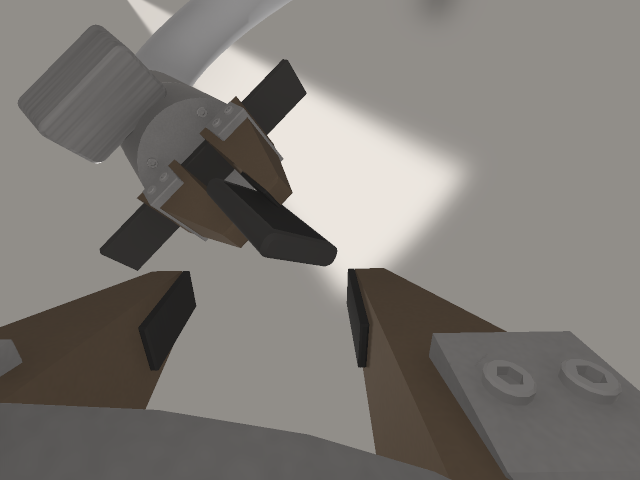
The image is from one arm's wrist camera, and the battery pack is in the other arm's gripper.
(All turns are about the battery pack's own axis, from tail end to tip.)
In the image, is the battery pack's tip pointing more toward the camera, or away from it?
toward
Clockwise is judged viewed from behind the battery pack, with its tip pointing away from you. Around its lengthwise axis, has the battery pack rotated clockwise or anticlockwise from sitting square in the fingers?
clockwise
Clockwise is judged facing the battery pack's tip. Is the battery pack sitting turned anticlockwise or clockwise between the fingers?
anticlockwise
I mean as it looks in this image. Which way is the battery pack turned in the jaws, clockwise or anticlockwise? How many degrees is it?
anticlockwise, 24 degrees
